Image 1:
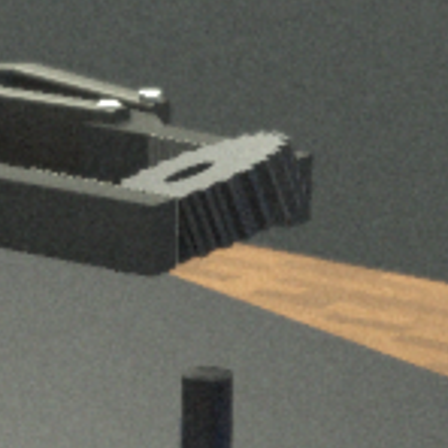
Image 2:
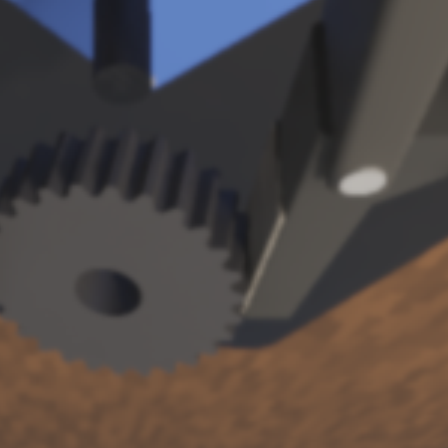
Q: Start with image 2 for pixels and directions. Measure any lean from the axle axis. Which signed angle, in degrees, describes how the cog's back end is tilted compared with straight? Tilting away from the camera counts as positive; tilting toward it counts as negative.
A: -18°
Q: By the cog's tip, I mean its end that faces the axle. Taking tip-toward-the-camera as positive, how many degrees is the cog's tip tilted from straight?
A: -18 degrees
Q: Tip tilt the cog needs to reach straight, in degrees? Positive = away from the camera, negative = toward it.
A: -18°
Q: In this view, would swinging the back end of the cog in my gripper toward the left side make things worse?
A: Yes
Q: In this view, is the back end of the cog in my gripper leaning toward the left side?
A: Yes
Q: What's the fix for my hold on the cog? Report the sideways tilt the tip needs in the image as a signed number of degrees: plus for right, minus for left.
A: -11°
